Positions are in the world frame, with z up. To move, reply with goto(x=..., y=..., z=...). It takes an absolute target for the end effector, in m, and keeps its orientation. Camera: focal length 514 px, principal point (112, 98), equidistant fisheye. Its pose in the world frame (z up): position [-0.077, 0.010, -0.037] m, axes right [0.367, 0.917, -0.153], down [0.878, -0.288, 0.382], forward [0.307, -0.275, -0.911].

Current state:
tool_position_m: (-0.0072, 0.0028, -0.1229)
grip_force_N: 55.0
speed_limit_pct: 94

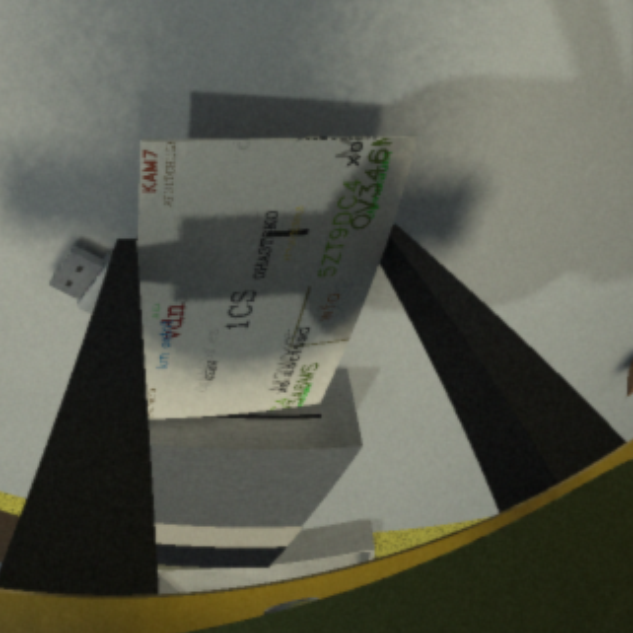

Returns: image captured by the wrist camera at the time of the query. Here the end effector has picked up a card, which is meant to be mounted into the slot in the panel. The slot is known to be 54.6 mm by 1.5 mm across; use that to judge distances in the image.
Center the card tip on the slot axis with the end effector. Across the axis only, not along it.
goto(x=-0.0072, y=0.0028, z=-0.1229)
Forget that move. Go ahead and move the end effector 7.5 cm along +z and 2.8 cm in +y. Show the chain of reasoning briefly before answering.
Now at (-0.0072, 0.0028, -0.1229)
Move by (0.0000, 0.0280, 0.0750)
x: -0.0072 + 0.0000 = -0.0072
y: 0.0028 + 0.0280 = 0.0308
z: -0.1229 + 0.0750 = -0.0479
=> goto(x=-0.0072, y=0.0308, z=-0.0479)
